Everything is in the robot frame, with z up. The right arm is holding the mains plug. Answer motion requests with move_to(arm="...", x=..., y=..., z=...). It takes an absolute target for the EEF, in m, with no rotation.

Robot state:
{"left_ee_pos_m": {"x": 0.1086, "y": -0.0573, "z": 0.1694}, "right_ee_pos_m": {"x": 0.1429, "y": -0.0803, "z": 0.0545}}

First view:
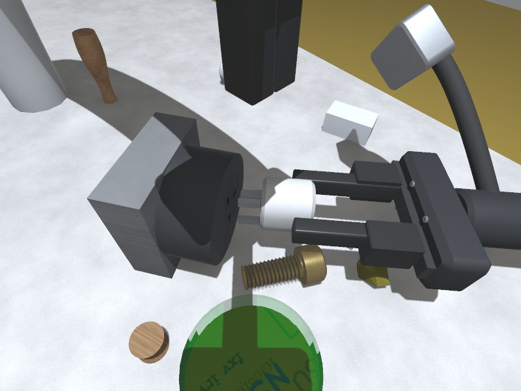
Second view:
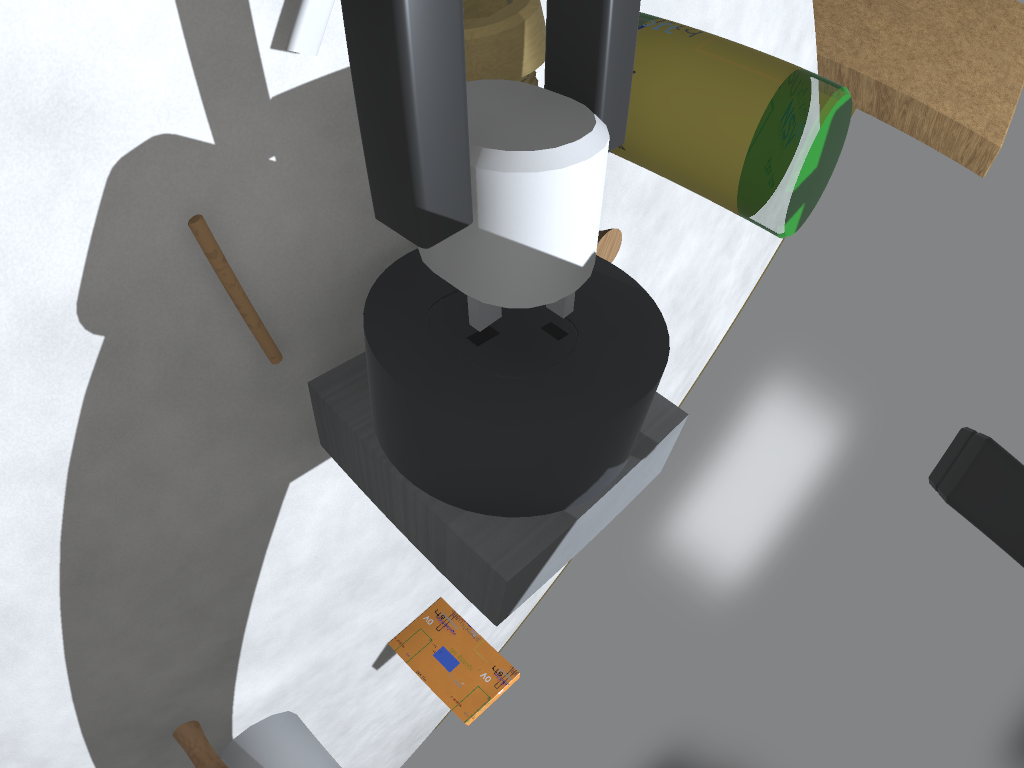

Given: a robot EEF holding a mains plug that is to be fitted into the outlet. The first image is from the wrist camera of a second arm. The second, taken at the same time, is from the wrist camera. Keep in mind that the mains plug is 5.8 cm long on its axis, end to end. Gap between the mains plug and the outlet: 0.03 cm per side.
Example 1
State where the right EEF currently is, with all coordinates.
{"x": 0.1429, "y": -0.0803, "z": 0.0545}
